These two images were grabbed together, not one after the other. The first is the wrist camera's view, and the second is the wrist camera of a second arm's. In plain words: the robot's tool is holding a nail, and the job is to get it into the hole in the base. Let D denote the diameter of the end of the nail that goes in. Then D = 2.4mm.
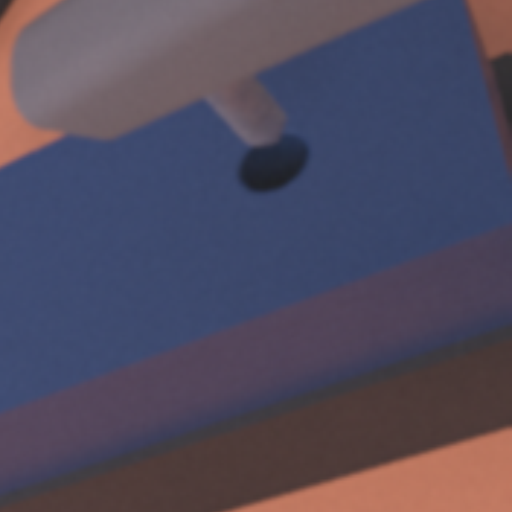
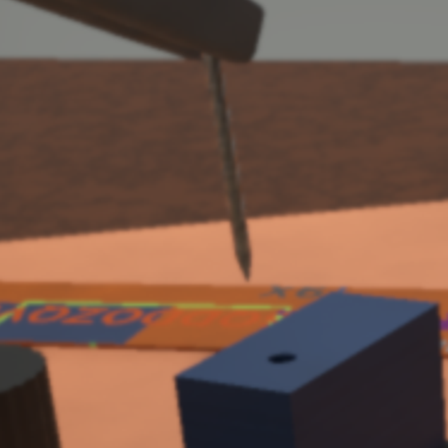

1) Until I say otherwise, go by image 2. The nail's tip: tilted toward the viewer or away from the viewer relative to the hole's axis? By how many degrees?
3° toward
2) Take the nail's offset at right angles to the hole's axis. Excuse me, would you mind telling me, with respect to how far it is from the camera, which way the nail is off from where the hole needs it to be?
Too far from the camera
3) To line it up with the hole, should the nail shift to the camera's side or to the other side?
the camera's side
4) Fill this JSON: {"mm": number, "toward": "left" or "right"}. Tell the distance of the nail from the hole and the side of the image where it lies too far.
{"mm": 4, "toward": "left"}
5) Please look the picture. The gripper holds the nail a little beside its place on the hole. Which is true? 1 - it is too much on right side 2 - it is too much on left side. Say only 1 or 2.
2
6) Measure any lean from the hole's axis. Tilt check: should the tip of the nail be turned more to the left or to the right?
left
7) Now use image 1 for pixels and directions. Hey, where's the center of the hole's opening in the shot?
[272, 161]
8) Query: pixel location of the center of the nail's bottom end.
[275, 139]
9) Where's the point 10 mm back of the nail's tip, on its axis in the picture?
[240, 99]
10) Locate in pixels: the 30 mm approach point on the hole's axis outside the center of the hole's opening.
[161, 3]
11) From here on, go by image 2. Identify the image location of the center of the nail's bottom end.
[247, 281]
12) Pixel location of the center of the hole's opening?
[282, 358]
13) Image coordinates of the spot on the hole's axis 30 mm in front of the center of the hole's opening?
[260, 149]
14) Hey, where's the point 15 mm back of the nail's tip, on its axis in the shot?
[230, 175]
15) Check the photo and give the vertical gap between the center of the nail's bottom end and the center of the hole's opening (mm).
12
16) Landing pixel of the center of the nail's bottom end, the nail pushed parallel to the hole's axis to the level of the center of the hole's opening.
[256, 359]
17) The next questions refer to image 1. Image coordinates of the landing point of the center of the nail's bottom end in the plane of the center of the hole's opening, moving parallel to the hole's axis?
[311, 192]
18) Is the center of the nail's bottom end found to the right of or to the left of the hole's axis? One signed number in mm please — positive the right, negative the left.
2
